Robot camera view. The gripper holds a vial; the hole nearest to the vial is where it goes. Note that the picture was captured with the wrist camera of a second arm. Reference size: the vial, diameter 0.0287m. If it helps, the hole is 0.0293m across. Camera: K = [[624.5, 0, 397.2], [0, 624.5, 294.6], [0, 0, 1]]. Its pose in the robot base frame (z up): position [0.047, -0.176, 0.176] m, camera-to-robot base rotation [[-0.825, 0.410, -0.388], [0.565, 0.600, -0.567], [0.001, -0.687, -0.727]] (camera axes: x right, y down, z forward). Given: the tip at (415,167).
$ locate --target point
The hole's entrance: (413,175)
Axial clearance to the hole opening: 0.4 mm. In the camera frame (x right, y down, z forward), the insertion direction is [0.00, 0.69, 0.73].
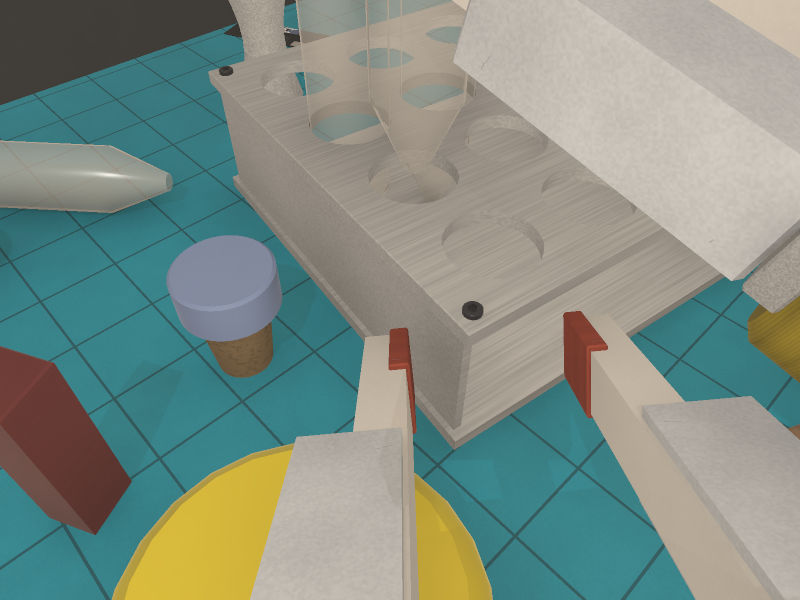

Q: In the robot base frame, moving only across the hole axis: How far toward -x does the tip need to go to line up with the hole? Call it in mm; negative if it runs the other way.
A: -2.7
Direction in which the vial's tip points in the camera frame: [0.00, 0.69, 0.73]

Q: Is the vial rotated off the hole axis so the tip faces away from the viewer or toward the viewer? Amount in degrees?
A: 0 degrees

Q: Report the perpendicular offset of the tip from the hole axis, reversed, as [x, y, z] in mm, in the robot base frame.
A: [2.7, 2.7, 0.0]

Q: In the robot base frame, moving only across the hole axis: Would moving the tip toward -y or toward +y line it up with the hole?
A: +y
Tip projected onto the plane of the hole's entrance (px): (415,168)

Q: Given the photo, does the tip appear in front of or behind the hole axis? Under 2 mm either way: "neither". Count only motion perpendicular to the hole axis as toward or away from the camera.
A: Behind

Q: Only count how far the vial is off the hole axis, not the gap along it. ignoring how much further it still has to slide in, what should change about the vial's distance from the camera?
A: make it closer
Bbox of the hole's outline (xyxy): [368, 149, 458, 203]
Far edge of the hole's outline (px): (414,149)
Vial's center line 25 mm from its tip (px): (417,97)
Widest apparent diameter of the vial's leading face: 22 px
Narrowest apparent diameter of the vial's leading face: 13 px
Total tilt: 0 degrees
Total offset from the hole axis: 3.8 mm
